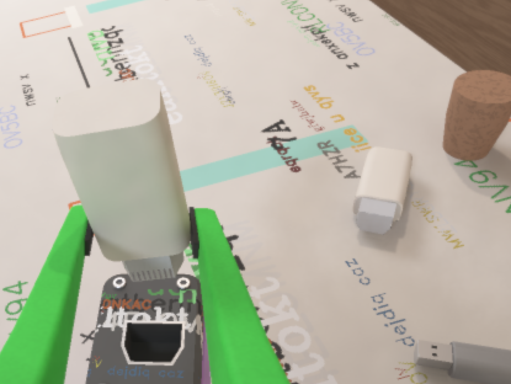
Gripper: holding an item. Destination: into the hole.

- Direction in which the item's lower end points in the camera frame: [0.23, 0.62, 0.75]

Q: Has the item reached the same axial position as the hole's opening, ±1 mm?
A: No

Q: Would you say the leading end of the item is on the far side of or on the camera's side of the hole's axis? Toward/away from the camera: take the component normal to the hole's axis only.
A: Far side

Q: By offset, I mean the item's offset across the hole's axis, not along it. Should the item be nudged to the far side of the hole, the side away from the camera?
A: No

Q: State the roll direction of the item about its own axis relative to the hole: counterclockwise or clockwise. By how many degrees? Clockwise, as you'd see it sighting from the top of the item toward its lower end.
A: Counterclockwise, 4°

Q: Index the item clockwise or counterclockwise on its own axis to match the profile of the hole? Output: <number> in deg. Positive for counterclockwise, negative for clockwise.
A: -4

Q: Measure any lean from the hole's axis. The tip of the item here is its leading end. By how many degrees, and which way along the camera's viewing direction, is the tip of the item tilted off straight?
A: 3° away from the camera

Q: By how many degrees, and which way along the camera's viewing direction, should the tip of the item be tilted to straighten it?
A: 3° toward the camera
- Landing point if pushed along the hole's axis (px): (163, 323)
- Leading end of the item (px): (153, 260)
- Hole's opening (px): (152, 342)
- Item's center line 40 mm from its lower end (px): (116, 140)
